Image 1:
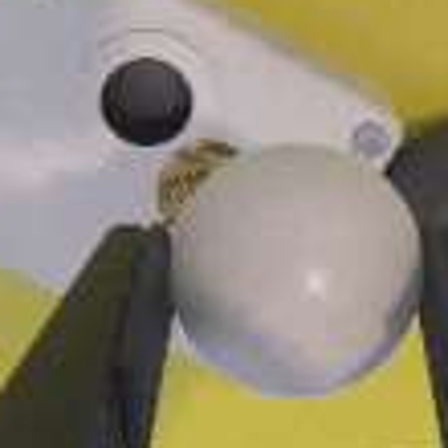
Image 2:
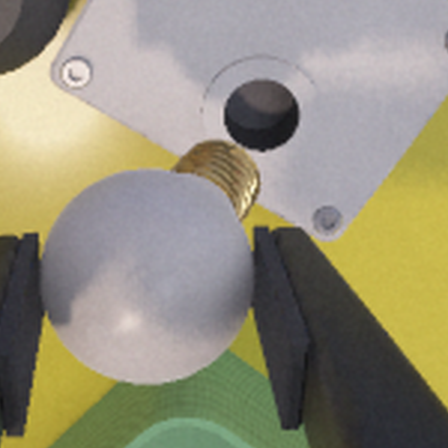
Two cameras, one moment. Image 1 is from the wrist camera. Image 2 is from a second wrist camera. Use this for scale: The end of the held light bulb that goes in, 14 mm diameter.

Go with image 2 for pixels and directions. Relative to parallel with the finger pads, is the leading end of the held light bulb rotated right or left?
right

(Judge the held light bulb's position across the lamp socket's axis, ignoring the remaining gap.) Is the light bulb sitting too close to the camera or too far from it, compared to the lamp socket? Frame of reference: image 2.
Too close

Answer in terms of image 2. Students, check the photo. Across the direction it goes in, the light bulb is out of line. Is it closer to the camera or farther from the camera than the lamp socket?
Closer

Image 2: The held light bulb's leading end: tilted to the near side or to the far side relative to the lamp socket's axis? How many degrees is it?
1 degree to the near side

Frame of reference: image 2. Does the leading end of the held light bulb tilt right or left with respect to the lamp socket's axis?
right

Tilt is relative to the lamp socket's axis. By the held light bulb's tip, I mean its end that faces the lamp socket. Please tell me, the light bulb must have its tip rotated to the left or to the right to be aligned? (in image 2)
To the left.
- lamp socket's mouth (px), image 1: [146, 102]
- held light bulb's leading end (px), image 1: [202, 187]
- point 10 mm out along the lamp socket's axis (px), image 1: [143, 123]
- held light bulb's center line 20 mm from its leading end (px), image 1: [258, 236]
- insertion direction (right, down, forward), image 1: [-0.09, -0.42, 0.90]
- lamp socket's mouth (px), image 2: [261, 115]
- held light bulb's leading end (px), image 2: [221, 176]
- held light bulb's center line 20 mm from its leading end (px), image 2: [177, 236]
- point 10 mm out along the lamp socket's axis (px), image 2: [265, 132]
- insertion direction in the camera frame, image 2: [0.09, -0.46, 0.88]
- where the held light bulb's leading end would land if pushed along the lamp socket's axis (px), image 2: [218, 111]
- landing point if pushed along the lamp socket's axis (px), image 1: [200, 105]

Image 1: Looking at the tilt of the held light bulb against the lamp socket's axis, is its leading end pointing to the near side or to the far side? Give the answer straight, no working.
far side
